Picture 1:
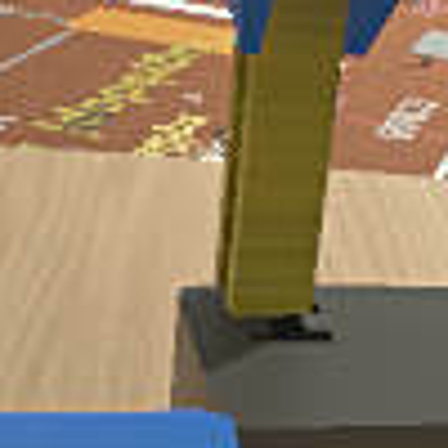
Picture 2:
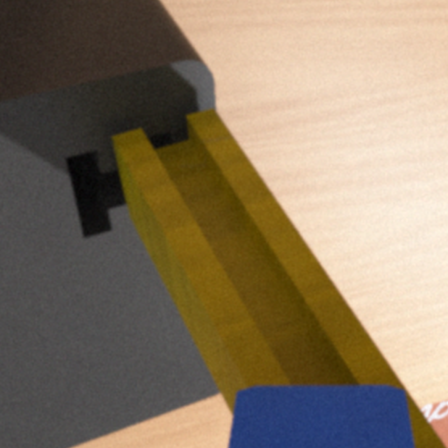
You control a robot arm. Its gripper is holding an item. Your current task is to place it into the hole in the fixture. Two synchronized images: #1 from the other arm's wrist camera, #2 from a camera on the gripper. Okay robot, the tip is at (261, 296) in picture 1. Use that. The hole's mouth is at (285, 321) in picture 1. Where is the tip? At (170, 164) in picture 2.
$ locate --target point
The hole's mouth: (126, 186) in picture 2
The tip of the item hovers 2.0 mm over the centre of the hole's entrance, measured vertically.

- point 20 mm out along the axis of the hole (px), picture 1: (297, 224)
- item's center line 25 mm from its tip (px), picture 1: (274, 174)
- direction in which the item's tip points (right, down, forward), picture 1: [-0.05, 0.84, 0.54]
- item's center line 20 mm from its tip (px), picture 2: (221, 249)
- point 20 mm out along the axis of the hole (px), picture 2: (171, 272)
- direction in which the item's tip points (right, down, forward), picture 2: [-0.46, -0.68, 0.57]
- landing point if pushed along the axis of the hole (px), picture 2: (166, 156)
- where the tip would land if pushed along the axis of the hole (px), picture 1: (260, 305)
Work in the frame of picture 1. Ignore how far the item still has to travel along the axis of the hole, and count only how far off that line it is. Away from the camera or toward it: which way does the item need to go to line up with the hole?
toward
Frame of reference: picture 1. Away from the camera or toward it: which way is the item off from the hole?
away
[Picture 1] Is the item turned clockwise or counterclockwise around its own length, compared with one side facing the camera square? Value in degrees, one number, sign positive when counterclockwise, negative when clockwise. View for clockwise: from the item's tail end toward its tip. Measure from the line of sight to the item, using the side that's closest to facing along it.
17
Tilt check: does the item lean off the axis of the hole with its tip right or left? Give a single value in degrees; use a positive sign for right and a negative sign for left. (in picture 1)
0
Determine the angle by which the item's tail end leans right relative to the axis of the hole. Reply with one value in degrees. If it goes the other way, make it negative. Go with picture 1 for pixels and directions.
0
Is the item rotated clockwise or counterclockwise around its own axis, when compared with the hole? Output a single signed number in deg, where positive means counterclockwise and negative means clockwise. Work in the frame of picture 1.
2
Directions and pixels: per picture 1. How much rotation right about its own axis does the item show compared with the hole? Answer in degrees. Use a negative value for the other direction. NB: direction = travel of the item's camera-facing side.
2
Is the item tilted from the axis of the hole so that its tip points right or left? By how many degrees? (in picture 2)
0 deg
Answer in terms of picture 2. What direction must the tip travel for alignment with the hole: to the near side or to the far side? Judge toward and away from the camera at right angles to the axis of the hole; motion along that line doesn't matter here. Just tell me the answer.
far side
